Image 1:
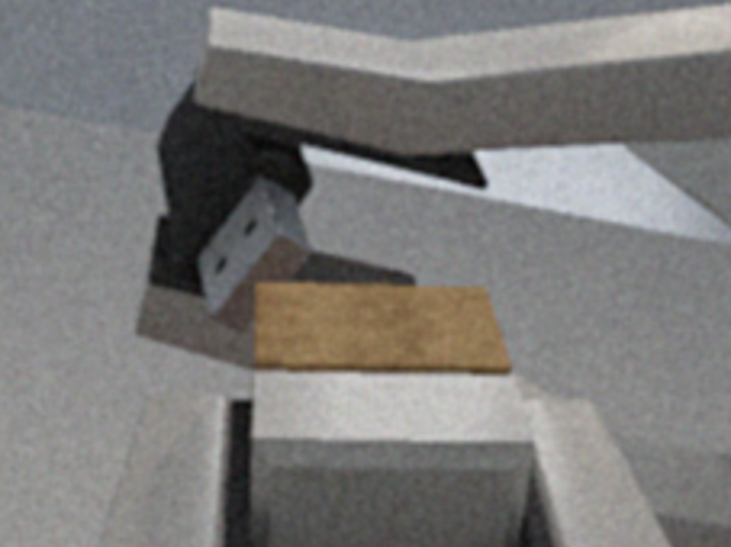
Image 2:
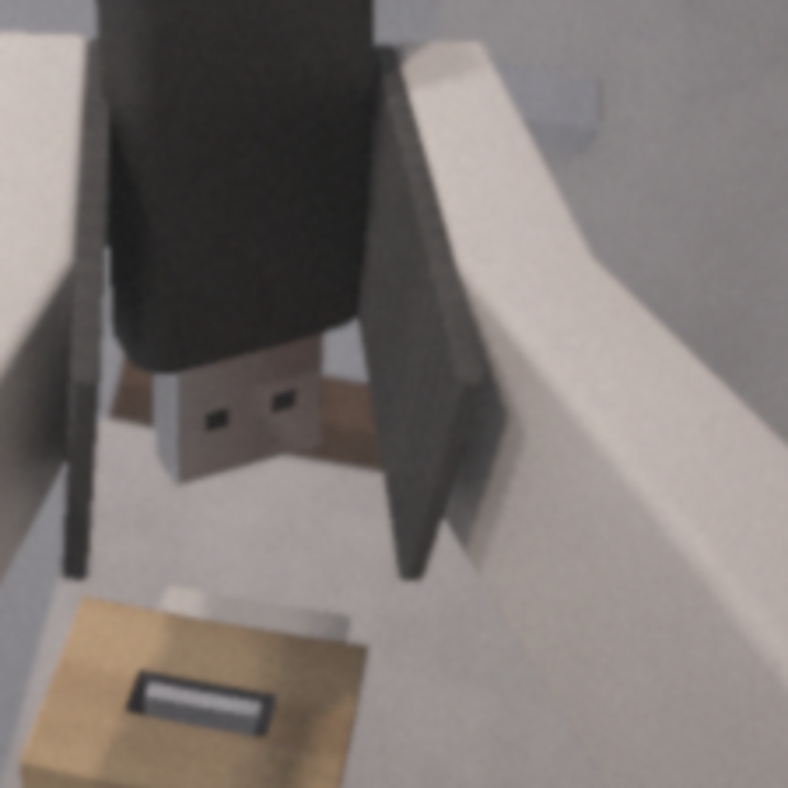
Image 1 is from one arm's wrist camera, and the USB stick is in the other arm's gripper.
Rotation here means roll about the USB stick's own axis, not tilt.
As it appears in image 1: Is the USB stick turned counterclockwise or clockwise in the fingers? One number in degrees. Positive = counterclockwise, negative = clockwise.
-20
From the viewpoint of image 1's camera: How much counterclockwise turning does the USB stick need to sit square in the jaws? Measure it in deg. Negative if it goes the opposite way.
+20
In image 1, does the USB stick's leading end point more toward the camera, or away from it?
Toward
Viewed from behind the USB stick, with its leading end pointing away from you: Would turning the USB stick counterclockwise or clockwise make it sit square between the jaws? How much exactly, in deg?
20 degrees clockwise
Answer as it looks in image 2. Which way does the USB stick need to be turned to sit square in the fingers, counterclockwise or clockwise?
Clockwise
